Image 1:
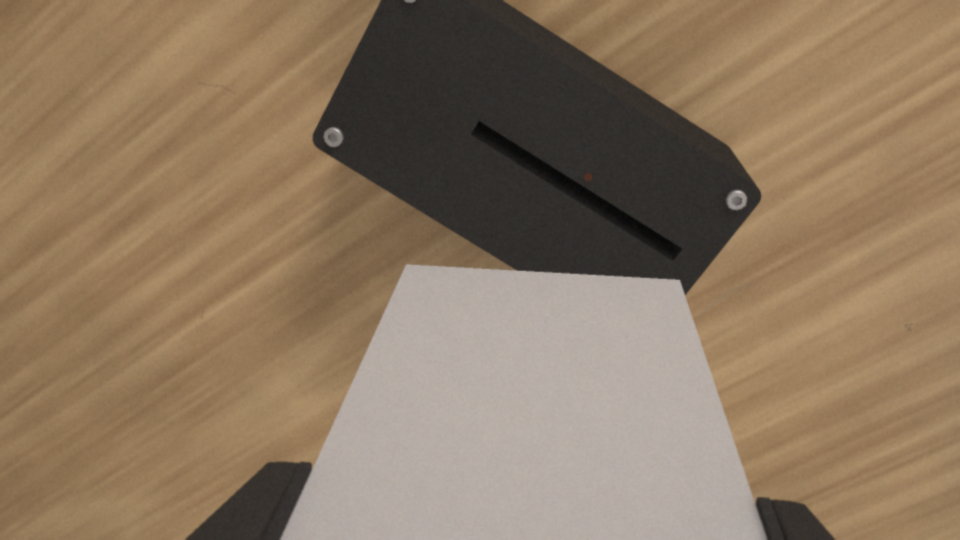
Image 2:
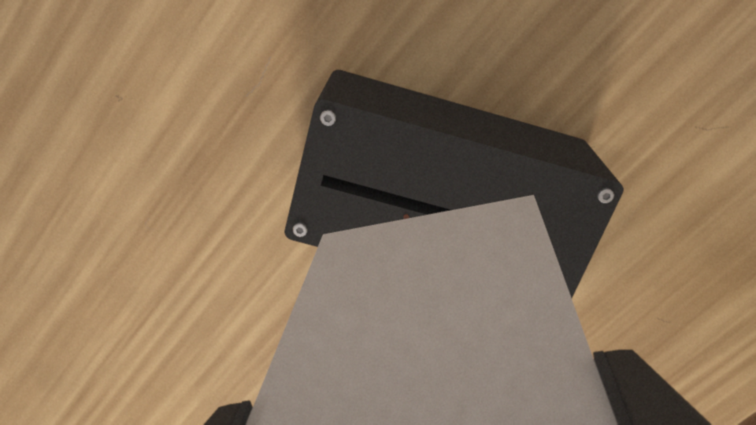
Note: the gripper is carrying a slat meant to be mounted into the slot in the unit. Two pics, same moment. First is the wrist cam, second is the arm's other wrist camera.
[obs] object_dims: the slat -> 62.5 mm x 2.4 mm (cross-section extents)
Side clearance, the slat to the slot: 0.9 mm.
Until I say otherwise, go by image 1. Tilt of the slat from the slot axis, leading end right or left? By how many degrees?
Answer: Left, 2°

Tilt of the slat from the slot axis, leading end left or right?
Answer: Left

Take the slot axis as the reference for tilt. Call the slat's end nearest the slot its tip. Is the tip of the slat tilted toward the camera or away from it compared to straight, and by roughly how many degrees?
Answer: Toward the camera, 2°

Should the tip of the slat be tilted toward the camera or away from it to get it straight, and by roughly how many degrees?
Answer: Away from the camera, 2°

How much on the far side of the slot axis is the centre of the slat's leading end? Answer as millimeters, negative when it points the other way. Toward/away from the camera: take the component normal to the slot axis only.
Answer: 10.5

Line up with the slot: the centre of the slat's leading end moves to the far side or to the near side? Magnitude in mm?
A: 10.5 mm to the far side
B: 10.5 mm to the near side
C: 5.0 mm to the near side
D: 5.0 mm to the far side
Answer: B

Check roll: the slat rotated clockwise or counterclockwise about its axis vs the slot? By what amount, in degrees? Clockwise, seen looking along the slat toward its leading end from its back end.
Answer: Counterclockwise, 29°

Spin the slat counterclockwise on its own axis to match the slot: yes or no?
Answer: No
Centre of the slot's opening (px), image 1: [577, 192]
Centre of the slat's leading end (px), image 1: [540, 276]
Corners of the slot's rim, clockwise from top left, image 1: [478, 120], [682, 248], [673, 261], [470, 134]
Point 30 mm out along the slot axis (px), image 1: [575, 227]
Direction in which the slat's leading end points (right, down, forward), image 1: [0.09, -0.40, 0.91]
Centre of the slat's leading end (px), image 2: [426, 218]
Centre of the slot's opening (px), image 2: [410, 204]
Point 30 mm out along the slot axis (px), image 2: [410, 243]
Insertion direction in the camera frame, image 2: [0.05, -0.41, 0.91]
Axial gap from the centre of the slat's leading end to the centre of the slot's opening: 36.5 mm
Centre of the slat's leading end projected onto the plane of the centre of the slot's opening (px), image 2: [423, 173]
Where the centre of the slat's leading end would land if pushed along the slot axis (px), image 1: [549, 226]
